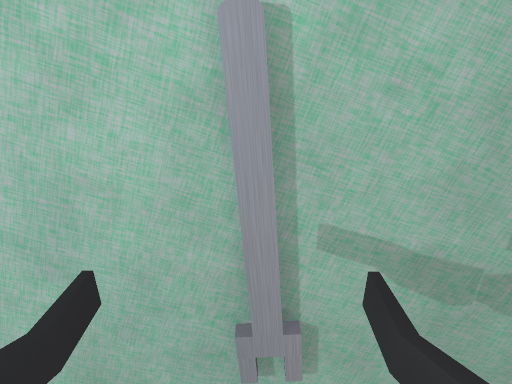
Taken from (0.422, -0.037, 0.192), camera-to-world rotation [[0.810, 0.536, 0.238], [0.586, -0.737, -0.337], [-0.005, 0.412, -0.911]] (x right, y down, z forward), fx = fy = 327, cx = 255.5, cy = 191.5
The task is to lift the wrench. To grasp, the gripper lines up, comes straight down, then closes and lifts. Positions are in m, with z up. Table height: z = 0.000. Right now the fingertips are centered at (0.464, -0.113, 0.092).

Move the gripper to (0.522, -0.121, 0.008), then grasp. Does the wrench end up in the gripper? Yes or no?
Yes
